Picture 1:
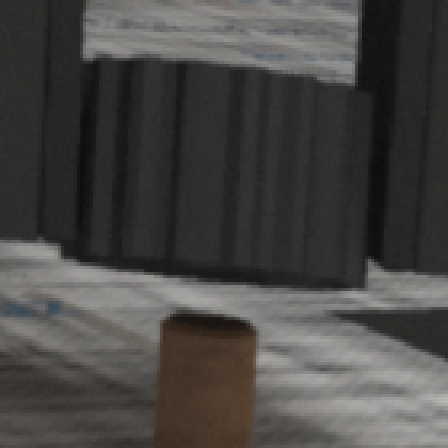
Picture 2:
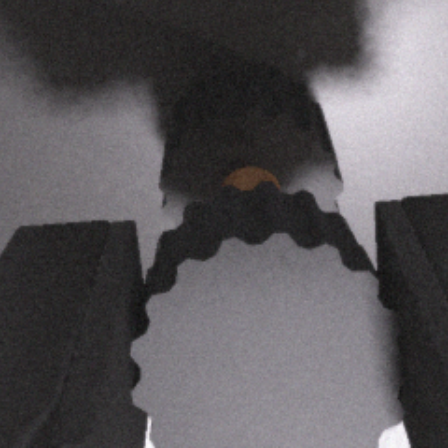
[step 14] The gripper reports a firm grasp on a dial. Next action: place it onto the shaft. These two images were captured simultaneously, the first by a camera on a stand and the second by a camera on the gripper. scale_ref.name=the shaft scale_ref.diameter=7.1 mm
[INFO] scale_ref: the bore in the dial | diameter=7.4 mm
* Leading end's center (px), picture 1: [214, 273]
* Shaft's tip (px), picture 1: [209, 320]
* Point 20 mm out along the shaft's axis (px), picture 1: [226, 46]
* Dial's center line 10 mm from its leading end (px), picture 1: [222, 136]
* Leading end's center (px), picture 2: [258, 292]
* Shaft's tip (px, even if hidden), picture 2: [256, 268]
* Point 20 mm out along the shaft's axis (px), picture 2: [267, 438]
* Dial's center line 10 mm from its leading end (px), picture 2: [266, 345]
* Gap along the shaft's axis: 4 mm
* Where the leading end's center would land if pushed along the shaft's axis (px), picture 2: [257, 269]
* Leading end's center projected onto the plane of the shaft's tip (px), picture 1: [211, 320]

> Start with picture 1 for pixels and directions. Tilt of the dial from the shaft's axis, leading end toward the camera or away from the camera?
Toward

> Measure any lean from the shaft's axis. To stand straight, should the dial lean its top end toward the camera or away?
toward

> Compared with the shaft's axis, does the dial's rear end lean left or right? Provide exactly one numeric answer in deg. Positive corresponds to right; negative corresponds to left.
0.1

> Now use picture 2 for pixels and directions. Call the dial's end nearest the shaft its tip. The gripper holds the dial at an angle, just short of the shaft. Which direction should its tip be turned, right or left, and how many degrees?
Right, 2.0 degrees
